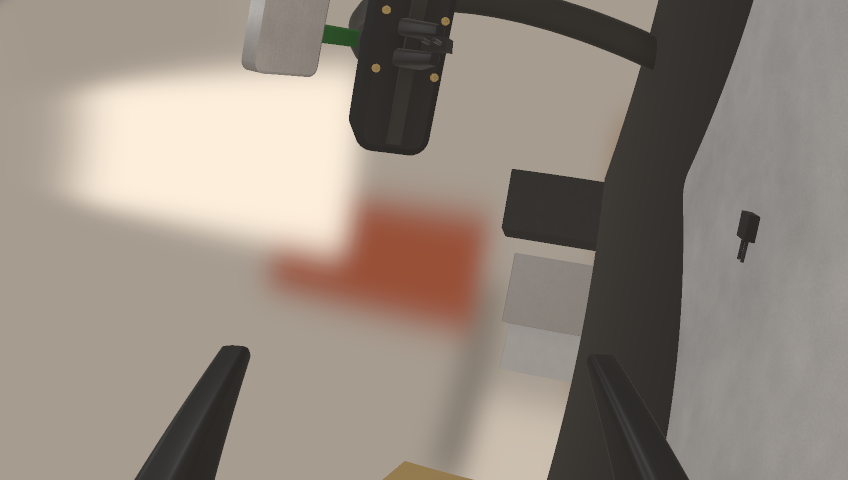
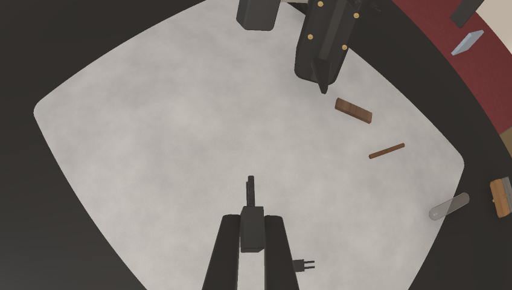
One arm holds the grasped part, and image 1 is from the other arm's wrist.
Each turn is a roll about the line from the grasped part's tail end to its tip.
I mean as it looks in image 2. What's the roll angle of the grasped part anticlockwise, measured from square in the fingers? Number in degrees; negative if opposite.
-7
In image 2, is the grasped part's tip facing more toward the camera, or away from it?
away
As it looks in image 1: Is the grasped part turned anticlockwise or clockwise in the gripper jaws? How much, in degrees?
anticlockwise, 7°
